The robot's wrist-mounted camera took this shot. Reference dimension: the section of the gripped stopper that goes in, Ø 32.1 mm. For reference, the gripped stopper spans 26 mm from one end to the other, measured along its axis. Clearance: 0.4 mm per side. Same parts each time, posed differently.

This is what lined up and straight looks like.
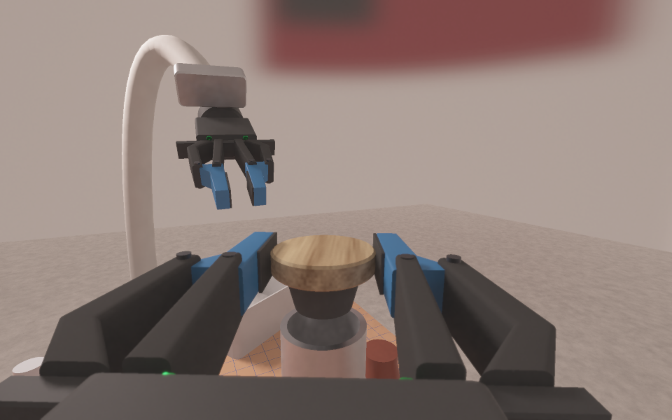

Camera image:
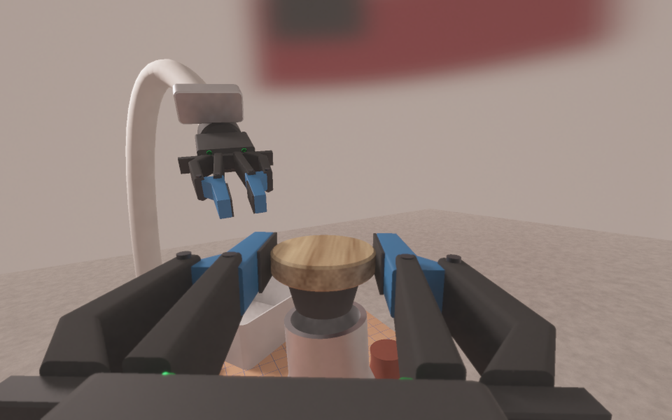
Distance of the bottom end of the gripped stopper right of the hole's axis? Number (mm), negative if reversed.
-0.5
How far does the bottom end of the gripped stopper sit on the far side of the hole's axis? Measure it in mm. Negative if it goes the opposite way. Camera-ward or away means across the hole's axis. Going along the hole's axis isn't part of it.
-6.3
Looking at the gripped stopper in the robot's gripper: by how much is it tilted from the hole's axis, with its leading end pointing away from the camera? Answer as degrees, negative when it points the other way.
2
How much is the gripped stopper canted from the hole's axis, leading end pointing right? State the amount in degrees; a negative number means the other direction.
-3

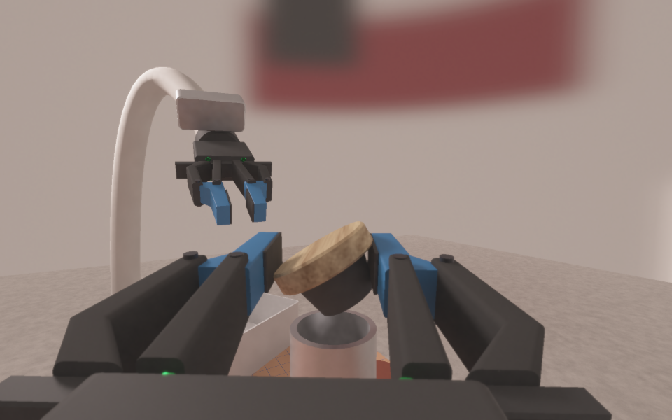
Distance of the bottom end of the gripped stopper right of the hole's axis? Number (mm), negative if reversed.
6.3
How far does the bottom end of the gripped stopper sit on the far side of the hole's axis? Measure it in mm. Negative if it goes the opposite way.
-3.3
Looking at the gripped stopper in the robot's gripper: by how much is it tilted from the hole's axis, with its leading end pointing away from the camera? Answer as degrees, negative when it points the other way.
0
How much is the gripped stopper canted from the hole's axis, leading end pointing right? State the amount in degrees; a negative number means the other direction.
30

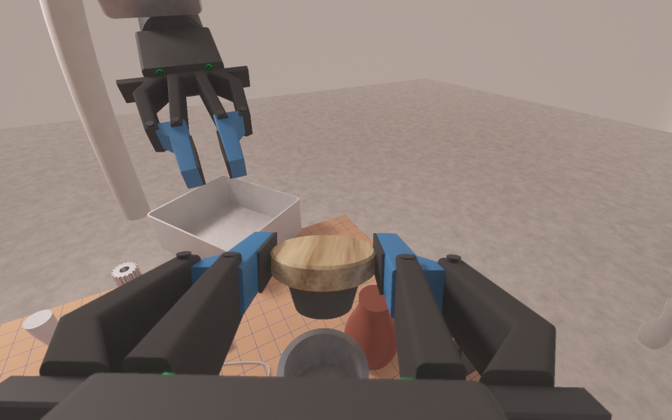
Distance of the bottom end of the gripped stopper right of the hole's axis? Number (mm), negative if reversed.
1.5
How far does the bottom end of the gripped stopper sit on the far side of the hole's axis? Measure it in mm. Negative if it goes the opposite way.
19.4
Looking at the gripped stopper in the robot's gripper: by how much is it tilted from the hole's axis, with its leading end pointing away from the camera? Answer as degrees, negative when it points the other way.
-23
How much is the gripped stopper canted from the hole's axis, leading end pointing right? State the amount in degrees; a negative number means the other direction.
-2

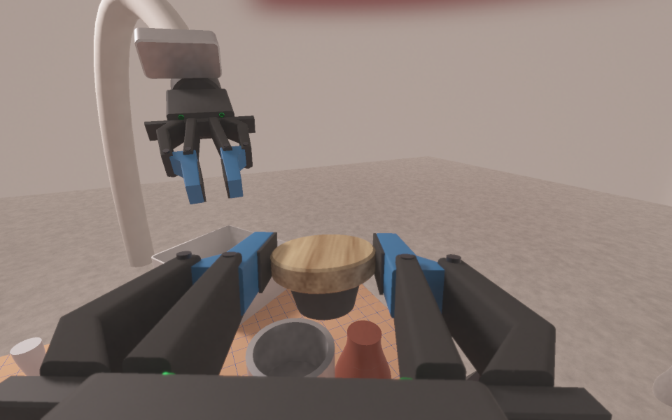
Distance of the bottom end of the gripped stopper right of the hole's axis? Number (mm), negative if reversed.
16.3
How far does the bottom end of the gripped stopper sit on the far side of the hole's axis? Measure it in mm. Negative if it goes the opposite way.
6.3
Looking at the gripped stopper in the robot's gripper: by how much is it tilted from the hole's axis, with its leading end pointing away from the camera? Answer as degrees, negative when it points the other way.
-8
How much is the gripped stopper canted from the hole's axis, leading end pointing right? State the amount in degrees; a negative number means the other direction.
2
